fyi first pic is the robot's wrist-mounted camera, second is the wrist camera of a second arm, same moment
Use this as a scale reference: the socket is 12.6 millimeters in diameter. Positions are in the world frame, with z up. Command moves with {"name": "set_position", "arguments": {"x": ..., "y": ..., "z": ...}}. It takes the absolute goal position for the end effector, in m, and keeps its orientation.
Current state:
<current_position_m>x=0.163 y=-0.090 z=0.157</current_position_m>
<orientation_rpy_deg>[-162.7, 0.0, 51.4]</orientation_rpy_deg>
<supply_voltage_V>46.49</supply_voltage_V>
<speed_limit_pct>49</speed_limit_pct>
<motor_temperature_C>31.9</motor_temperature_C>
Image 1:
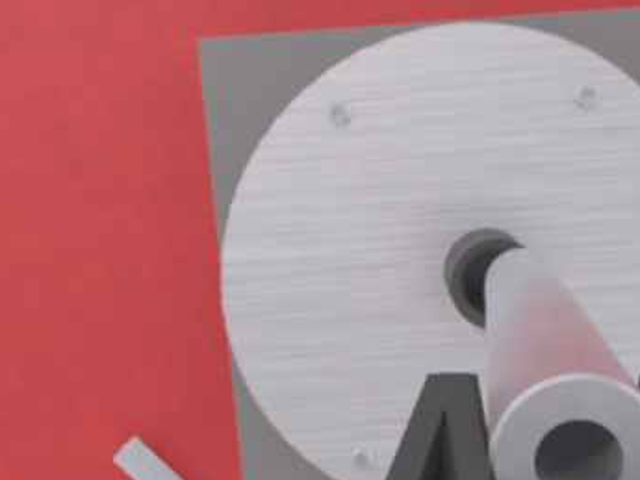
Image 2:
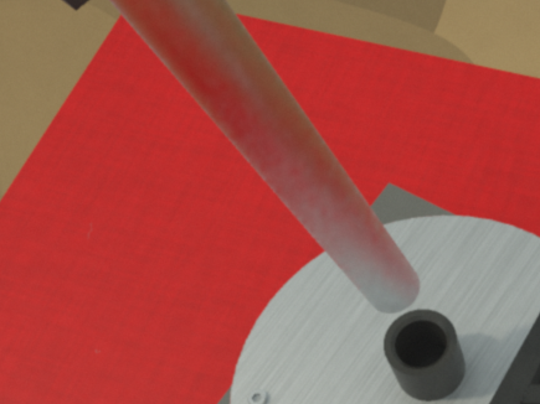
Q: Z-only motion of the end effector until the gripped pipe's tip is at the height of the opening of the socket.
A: {"name": "set_position", "arguments": {"x": 0.163, "y": -0.090, "z": 0.136}}
